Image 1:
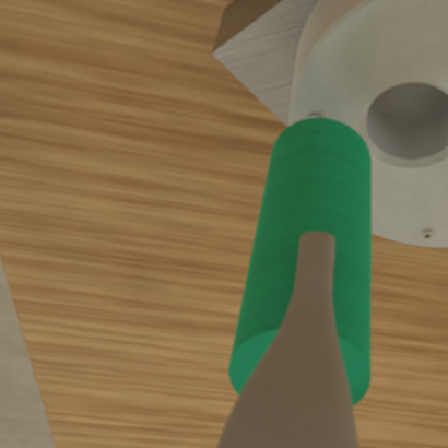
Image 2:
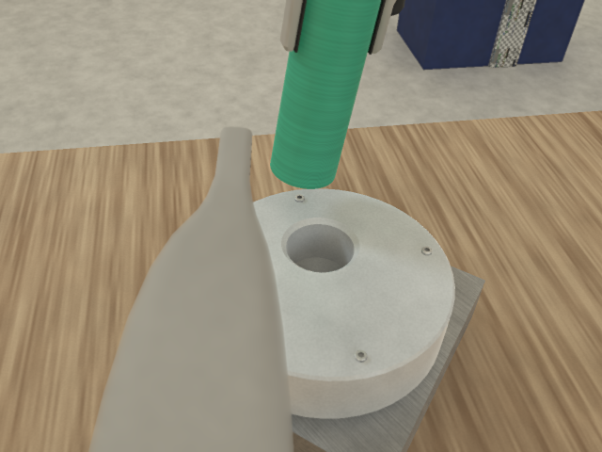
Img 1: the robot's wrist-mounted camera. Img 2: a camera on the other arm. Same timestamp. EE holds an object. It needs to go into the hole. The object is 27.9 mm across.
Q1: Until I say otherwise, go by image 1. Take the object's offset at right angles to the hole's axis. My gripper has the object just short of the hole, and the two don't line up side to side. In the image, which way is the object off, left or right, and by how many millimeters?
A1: Left, 26.1 mm

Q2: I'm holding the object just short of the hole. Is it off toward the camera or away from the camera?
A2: It's off toward the camera.

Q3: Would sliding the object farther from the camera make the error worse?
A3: No

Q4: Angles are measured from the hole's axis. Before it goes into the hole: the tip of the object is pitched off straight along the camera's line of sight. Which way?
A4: Away from the lens

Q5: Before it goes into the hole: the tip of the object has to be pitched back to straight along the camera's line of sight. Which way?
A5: Toward the lens
